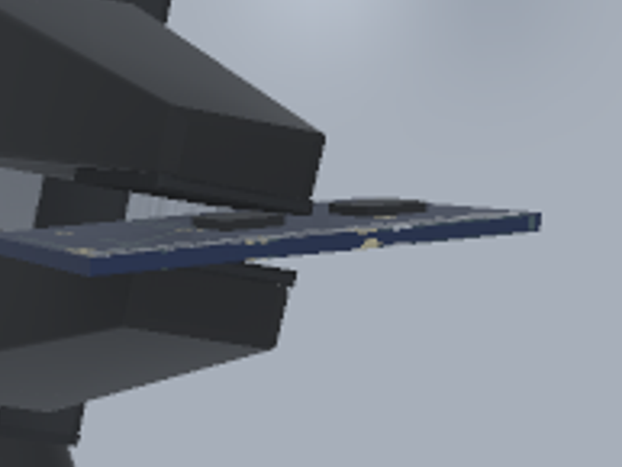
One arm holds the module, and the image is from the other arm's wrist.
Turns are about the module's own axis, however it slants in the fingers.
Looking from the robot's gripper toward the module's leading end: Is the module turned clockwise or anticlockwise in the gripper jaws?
clockwise
